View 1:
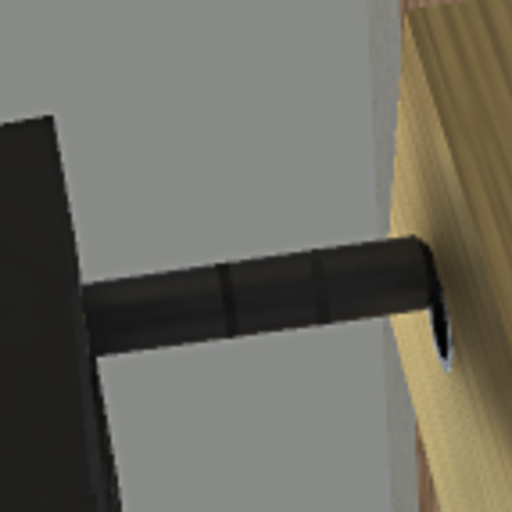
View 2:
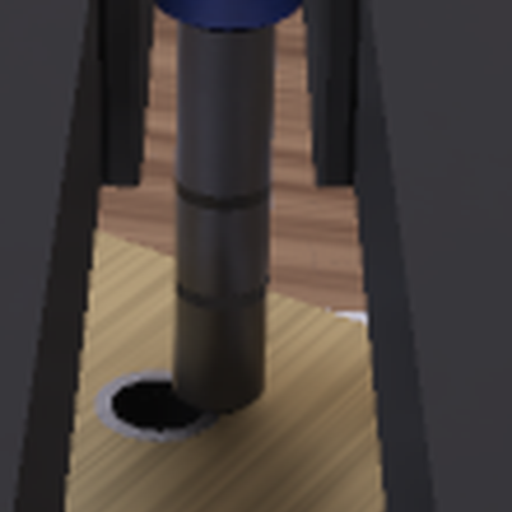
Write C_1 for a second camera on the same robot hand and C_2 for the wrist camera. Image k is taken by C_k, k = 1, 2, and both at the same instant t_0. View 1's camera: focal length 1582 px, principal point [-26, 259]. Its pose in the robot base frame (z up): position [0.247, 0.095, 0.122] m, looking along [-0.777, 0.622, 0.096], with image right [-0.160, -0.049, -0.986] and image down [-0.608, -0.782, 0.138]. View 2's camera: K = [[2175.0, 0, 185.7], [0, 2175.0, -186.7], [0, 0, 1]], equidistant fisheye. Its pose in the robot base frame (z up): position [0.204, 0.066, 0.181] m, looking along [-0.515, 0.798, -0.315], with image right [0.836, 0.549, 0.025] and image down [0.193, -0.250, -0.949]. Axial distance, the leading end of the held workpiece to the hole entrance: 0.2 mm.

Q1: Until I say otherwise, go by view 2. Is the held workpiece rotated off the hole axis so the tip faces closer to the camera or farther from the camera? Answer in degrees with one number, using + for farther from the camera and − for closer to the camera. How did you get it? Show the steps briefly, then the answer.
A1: If it were straight, the held workpiece would be seen about 56° from end-on
It's seen about 57° from end-on
Its tail end leans 57 - 56 = 1° farther from the camera, so its tip points closer to the camera
Answer: -1

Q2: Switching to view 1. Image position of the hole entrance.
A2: [439, 320]

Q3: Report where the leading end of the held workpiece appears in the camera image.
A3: [431, 271]

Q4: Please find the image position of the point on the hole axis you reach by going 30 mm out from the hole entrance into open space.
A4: [82, 368]

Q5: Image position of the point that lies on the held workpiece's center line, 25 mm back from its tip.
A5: [132, 314]

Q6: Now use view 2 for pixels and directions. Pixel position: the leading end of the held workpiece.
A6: [218, 397]

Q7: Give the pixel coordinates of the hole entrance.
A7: [158, 405]

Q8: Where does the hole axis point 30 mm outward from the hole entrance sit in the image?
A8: [167, 7]

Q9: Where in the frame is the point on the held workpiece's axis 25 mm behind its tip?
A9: [226, 70]

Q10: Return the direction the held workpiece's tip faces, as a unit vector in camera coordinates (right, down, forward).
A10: [-0.01, 0.95, 0.31]

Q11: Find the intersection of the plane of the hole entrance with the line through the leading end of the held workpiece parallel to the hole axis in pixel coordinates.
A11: [218, 399]

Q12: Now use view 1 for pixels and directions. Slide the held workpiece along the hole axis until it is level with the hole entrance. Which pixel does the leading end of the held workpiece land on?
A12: [433, 270]
